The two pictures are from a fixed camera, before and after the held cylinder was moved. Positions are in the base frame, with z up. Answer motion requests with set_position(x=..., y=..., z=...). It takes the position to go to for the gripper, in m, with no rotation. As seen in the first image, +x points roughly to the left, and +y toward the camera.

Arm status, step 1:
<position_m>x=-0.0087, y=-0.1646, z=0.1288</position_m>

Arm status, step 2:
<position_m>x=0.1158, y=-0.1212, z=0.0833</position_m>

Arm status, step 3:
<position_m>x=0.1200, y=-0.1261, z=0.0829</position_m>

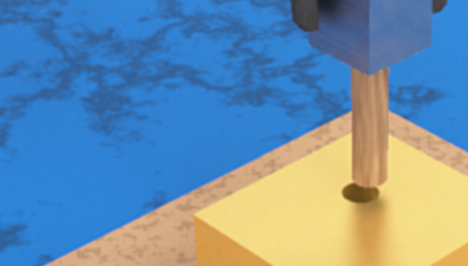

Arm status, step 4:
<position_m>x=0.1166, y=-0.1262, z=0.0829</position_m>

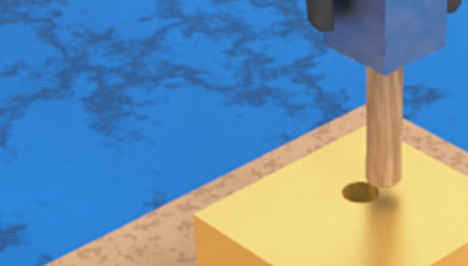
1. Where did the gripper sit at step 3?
x=0.1200, y=-0.1261, z=0.0829

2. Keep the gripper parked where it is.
set_position(x=0.1166, y=-0.1262, z=0.0829)
